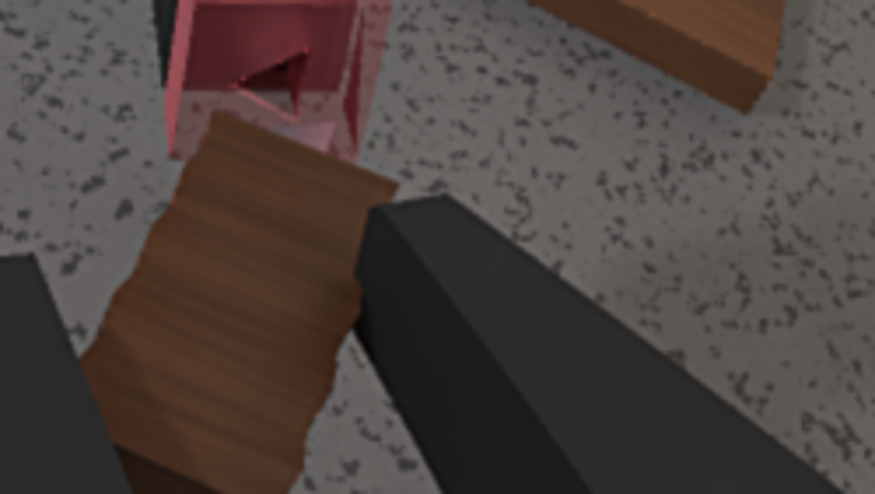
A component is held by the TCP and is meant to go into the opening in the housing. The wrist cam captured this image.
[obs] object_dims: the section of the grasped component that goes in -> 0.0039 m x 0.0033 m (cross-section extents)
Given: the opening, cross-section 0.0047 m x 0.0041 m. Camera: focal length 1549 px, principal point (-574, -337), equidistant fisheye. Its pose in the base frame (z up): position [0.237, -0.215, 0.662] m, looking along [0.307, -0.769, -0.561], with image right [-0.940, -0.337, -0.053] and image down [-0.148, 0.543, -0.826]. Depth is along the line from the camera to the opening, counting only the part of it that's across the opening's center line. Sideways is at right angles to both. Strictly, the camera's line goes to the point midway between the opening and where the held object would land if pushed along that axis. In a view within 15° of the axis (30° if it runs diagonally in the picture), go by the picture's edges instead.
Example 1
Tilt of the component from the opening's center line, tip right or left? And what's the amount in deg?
Right, 19 deg
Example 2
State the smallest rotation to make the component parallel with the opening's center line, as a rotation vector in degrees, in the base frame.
[1, -5, 20]
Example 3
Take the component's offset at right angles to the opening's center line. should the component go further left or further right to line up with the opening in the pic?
further left
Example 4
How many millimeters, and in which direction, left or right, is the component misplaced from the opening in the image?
0.8 mm, right
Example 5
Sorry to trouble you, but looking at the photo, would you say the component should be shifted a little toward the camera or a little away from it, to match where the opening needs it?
toward
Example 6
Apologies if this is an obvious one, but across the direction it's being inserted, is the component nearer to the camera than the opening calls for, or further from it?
further
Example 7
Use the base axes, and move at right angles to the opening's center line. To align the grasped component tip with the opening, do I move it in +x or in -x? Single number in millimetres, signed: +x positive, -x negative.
1.5
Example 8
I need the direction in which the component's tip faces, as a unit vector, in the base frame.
[-0.36, -0.91, -0.21]
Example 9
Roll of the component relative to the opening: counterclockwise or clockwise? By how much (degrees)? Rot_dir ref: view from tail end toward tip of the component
Clockwise, 10 deg
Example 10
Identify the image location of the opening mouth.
(280, 85)
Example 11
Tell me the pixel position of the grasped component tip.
(307, 141)
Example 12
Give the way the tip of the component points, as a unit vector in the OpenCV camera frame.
[0.65, -0.27, 0.71]
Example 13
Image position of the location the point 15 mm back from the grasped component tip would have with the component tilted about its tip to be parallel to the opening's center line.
(344, 327)
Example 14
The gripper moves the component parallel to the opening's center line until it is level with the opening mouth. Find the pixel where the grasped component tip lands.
(298, 103)
